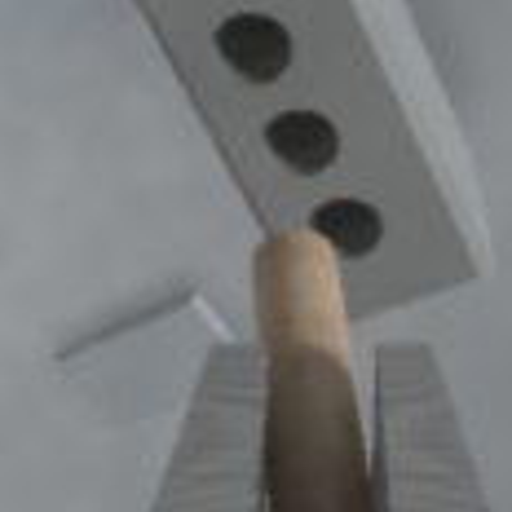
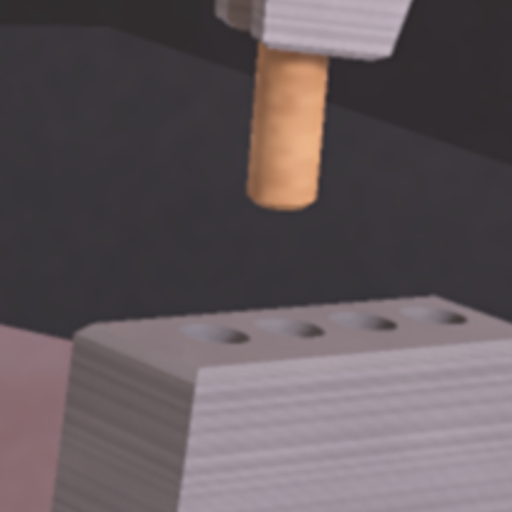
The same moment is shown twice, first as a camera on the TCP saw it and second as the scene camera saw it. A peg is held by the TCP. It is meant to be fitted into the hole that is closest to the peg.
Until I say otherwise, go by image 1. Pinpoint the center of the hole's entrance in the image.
(300, 143)

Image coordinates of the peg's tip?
(292, 255)

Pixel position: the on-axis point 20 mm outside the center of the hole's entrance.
(297, 248)

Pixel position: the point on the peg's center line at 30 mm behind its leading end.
(319, 486)

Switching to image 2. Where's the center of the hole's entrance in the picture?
(290, 327)

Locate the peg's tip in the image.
(280, 201)

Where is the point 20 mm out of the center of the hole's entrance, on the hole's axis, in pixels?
(312, 176)

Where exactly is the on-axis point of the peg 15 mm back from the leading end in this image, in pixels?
(290, 88)

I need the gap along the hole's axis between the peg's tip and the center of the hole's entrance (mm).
16.4 mm

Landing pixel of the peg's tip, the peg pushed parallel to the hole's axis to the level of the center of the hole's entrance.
(262, 325)

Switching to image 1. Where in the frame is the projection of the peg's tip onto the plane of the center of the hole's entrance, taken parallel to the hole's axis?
(295, 169)

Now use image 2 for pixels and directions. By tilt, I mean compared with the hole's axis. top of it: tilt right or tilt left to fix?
right

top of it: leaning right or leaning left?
left

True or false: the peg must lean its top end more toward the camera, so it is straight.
False

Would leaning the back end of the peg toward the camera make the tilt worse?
Yes
